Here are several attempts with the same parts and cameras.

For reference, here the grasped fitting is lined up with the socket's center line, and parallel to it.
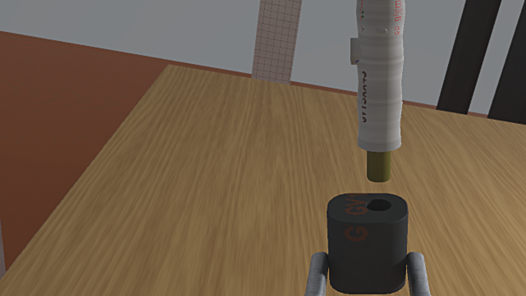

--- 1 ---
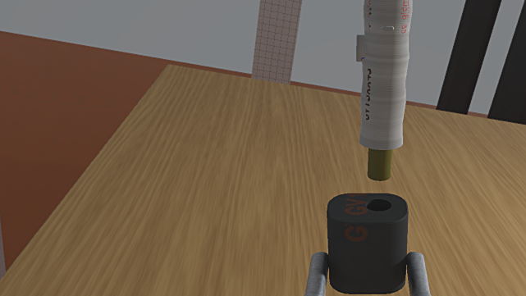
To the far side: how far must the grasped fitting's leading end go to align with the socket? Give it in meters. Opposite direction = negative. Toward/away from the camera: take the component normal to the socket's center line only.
0.0000

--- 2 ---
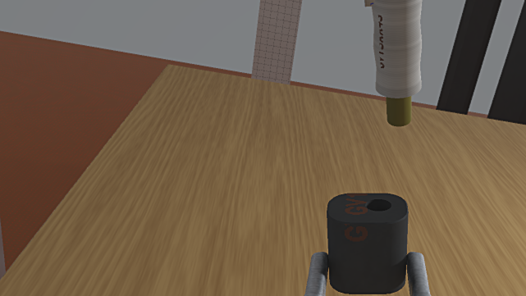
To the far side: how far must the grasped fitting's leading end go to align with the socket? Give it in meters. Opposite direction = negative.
-0.0025

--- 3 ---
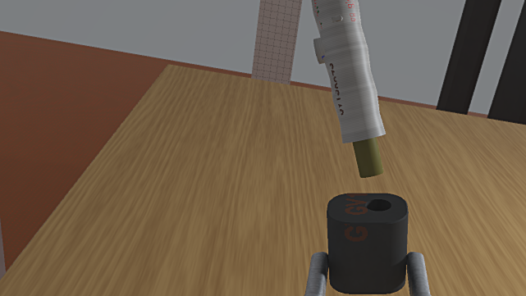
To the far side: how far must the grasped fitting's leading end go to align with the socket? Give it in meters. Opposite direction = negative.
0.0032

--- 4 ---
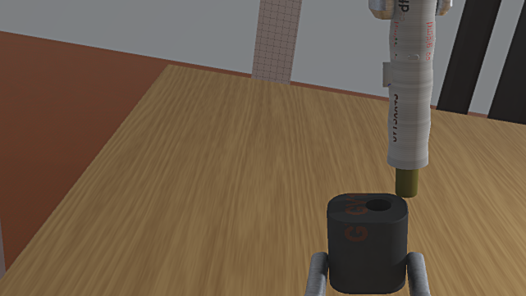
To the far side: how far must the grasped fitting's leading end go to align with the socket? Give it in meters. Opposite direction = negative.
-0.0043

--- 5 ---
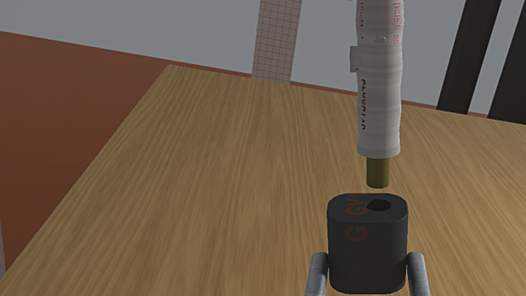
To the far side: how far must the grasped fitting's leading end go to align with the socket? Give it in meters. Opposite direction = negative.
-0.0003

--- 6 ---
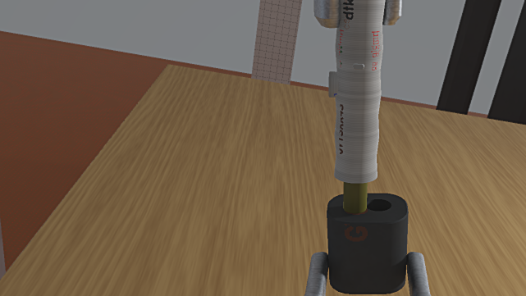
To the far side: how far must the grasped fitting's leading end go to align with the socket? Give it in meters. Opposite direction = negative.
0.0026
